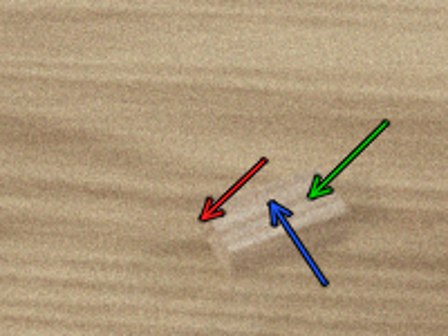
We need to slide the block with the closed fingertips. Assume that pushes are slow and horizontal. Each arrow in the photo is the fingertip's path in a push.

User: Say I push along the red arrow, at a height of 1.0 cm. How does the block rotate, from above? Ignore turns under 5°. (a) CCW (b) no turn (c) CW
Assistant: a
